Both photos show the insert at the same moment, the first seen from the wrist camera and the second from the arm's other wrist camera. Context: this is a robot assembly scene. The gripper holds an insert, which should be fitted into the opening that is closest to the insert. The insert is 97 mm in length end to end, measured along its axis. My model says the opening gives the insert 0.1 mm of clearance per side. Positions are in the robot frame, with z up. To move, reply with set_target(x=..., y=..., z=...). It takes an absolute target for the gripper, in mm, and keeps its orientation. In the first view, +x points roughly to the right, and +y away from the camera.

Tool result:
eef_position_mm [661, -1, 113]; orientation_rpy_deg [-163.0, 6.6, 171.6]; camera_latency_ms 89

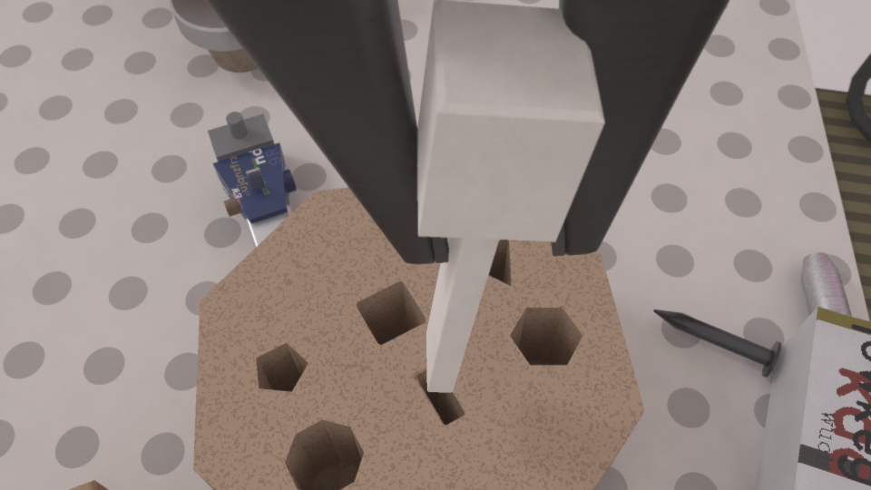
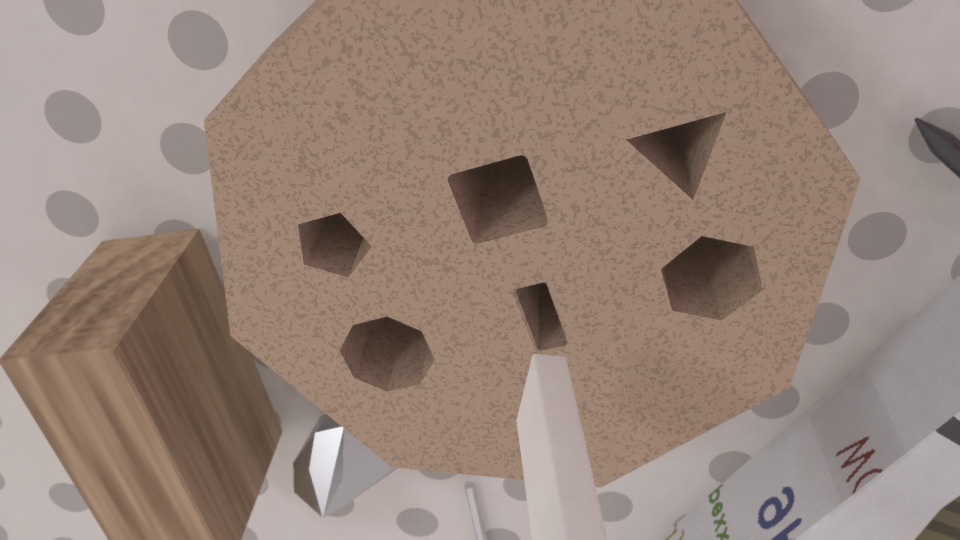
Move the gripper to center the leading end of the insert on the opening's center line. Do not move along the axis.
set_target(x=661, y=-1, z=113)
